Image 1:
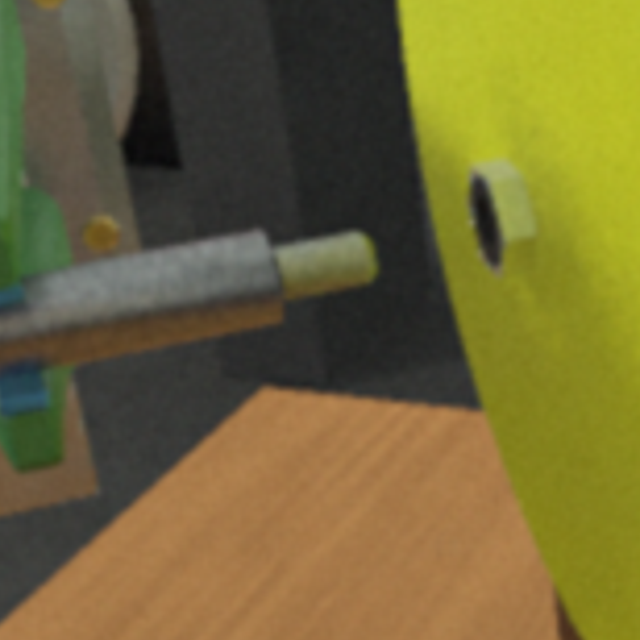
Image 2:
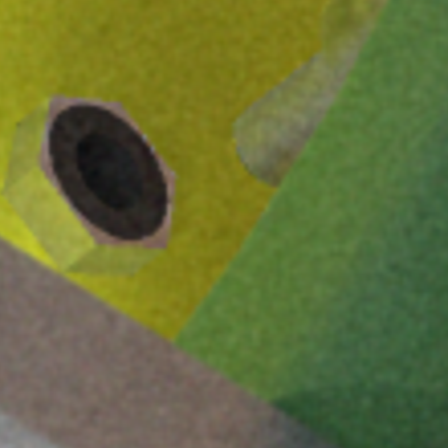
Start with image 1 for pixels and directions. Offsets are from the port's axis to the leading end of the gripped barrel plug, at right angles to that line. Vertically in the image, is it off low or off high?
Low
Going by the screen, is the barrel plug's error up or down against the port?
The error is down on the screen.
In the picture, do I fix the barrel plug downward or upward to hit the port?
Fix it upward in the picture.
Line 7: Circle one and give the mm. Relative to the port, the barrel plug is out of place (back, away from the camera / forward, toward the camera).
Back, away from the camera, 5 mm
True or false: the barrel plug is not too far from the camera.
False
